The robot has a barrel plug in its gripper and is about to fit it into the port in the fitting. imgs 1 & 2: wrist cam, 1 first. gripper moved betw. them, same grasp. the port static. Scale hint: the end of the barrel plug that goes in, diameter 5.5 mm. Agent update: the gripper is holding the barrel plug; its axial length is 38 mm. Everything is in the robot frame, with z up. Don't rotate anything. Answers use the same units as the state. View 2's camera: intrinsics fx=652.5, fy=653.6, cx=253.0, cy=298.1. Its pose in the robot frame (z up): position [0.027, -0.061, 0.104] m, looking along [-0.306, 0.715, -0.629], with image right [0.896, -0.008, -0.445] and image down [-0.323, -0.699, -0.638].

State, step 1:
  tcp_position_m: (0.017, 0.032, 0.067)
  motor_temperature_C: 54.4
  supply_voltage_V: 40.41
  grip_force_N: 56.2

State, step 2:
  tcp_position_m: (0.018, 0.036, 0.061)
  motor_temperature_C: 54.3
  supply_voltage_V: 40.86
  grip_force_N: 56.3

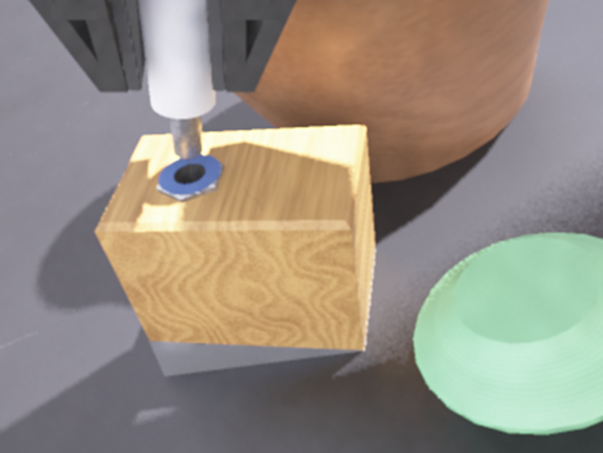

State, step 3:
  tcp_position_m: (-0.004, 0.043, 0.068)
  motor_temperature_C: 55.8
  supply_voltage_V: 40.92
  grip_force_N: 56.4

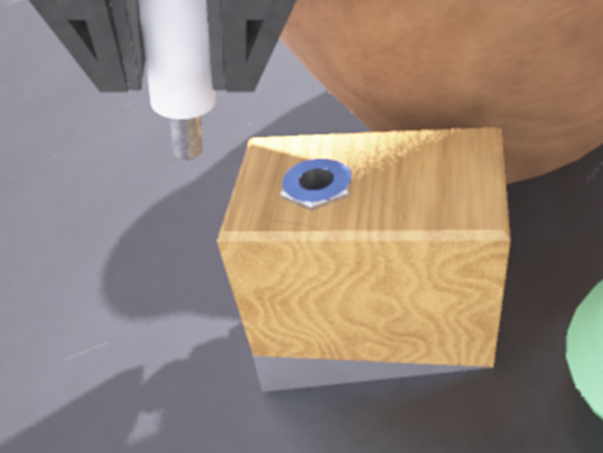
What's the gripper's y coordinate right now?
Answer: 0.043 m

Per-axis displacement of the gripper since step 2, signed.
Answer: (-0.022, 0.007, 0.007)
